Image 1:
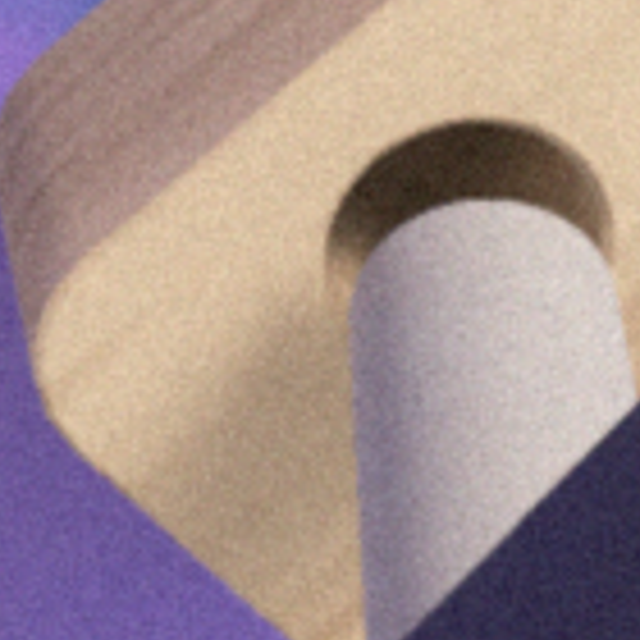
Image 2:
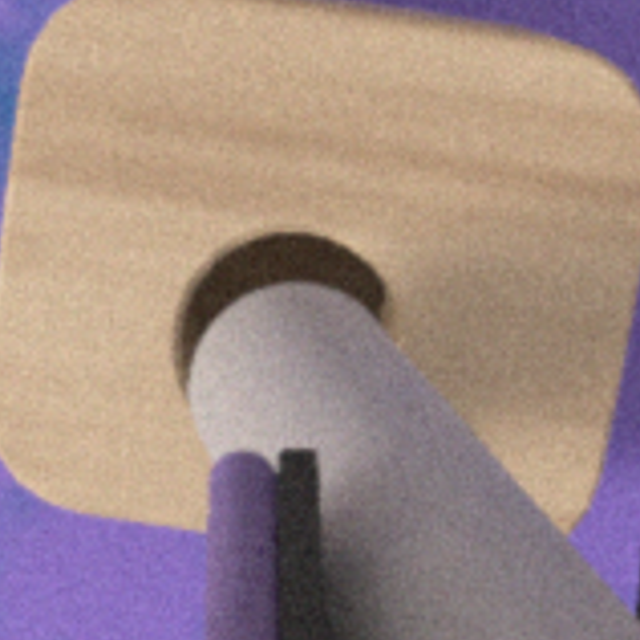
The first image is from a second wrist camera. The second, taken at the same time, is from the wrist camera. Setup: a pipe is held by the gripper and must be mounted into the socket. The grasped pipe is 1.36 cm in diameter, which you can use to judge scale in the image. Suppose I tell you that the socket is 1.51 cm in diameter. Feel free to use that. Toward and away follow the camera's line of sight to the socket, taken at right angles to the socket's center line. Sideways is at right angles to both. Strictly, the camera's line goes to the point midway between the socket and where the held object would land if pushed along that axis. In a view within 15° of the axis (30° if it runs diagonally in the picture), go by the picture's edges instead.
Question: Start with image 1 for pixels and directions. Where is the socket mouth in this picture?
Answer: (466, 258)
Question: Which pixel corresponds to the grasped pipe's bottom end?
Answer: (483, 318)
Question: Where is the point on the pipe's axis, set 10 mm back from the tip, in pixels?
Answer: (497, 432)
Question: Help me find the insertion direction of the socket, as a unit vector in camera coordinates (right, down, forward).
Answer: [-0.25, -0.56, 0.79]
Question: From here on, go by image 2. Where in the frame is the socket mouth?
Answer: (291, 344)
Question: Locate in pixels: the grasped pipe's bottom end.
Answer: (292, 386)
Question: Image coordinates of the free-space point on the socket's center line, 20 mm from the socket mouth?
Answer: (296, 399)
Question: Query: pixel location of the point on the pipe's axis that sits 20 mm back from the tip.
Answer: (352, 475)
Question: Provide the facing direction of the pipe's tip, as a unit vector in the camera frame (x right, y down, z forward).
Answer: [-0.14, -0.32, 0.94]
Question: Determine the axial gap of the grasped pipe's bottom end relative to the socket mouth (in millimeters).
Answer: 8.1
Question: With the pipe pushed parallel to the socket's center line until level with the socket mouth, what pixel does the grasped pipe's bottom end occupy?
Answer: (290, 365)
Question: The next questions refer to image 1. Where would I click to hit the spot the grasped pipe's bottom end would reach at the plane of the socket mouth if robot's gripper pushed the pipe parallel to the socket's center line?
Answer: (448, 243)
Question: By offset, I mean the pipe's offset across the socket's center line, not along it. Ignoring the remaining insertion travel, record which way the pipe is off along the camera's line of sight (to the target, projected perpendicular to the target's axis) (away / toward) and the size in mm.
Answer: Toward, 1.3 mm
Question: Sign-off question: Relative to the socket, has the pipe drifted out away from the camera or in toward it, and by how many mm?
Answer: In toward the camera, 1.3 mm
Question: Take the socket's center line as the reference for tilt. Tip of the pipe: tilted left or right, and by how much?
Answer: Right by 10°
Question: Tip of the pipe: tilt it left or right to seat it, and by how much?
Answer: Left by 10°
